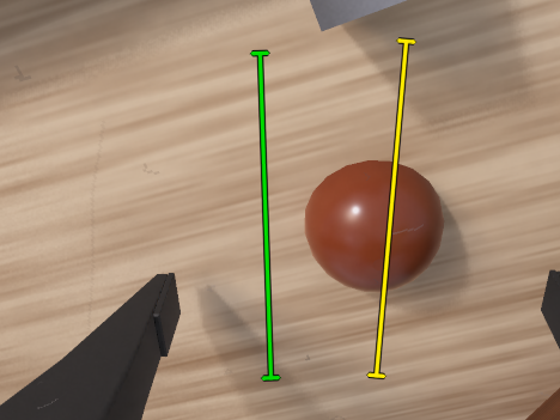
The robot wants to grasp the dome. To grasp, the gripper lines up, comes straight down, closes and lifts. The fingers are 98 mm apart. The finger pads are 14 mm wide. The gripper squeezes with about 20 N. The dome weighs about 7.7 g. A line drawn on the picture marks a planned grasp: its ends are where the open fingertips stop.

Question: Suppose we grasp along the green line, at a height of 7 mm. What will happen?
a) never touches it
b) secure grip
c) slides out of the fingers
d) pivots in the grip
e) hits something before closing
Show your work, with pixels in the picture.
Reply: Open fingertips: (270, 377) and (260, 53)
Way in: clear.
Between the pads: nothing. They close 4 mm to the side of it.
Answer: a
